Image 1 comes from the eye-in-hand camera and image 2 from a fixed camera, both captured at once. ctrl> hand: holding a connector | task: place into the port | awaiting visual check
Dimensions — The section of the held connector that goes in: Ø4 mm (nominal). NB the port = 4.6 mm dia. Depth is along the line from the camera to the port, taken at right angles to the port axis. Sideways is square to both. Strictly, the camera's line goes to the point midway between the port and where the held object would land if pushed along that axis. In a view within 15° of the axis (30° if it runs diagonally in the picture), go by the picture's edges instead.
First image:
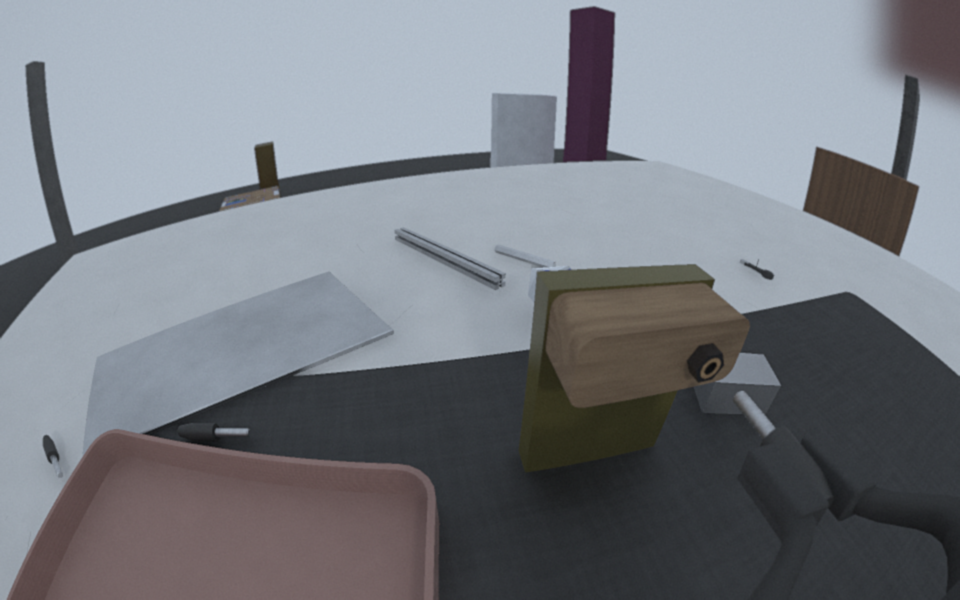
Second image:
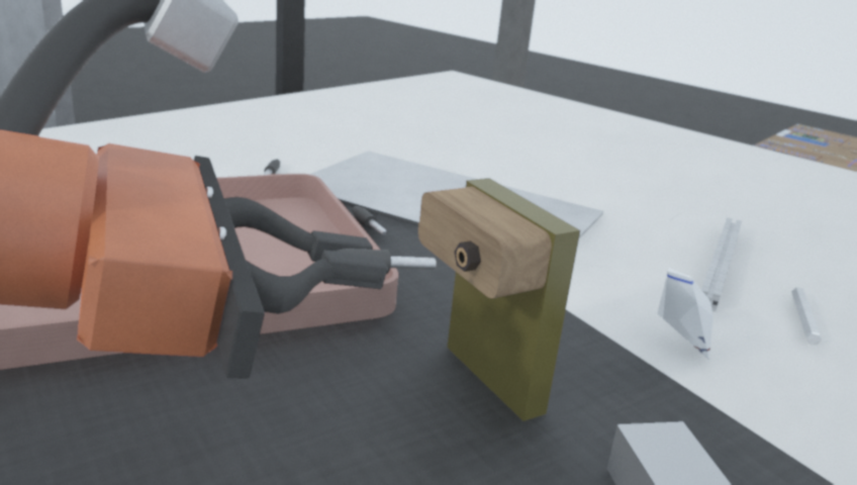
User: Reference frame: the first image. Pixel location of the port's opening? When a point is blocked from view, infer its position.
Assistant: (710, 368)

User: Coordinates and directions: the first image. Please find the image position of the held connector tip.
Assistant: (738, 396)

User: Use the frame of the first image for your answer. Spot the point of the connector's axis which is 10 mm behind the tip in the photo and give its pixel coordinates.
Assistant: (757, 419)

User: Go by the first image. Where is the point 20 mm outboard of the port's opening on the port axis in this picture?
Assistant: (752, 417)

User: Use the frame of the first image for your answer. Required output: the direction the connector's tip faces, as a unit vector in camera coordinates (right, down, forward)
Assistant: [0.00, -0.39, 0.92]

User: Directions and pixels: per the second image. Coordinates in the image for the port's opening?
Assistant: (461, 257)

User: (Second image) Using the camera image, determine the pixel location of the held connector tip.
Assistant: (434, 263)

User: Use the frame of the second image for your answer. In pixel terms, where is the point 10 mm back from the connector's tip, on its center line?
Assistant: (408, 262)

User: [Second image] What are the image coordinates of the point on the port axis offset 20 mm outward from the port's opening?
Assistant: (413, 265)

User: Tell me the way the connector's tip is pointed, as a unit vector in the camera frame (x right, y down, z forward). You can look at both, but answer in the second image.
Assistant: [0.91, 0.04, 0.41]

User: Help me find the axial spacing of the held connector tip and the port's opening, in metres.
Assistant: 0.0121

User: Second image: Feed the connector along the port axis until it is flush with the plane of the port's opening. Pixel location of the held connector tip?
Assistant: (463, 258)

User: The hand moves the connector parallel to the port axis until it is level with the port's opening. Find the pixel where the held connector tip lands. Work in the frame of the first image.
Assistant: (713, 367)

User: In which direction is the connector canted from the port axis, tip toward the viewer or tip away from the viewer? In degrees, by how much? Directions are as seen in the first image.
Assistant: 11 degrees away

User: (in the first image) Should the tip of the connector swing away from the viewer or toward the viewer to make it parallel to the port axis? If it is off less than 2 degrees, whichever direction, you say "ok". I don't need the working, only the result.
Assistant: Toward

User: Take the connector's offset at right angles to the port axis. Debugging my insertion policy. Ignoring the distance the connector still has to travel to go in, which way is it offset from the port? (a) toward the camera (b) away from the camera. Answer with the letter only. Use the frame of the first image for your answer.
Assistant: b

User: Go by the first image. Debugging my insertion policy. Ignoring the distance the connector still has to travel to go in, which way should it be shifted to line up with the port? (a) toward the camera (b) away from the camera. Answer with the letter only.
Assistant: a
